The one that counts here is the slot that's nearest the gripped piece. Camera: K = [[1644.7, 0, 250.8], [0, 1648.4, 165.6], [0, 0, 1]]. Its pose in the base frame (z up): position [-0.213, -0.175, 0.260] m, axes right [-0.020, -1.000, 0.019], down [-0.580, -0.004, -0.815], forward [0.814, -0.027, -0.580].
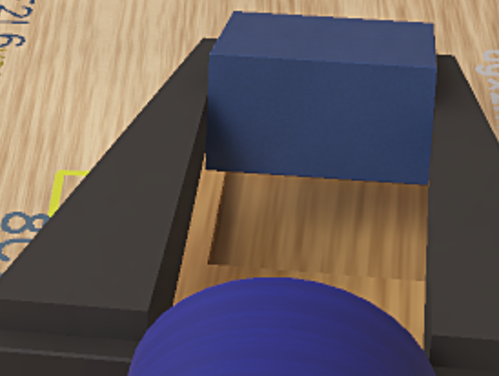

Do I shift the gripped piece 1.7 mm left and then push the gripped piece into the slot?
No. That move goes the wrong way. Tilt the gripped piece's rear end 19° closer to the camera, pivoting on its bottom. Shift the gripped piece 1.7 mm right. Then push it straight in.
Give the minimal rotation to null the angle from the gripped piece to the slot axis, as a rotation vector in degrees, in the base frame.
[-2, -19, 0]
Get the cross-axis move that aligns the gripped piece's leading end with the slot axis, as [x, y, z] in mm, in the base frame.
[0.4, -1.7, 0.0]
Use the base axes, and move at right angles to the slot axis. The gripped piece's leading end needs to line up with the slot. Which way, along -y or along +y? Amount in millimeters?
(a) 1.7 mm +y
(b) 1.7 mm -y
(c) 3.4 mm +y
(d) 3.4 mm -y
b
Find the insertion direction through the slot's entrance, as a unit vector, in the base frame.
[0.00, 0.00, -1.00]
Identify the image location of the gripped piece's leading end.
[321, 148]
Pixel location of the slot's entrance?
[325, 206]
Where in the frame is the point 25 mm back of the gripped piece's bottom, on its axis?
[327, 49]
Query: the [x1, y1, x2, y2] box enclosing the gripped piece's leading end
[205, 115, 428, 185]
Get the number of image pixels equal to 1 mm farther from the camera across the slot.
2.4
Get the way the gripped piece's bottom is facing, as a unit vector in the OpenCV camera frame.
[-0.04, 0.96, 0.28]
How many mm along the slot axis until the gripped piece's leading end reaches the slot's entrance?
18.2 mm
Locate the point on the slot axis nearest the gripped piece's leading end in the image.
[328, 147]
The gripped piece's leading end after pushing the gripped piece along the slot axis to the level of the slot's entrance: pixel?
[318, 207]
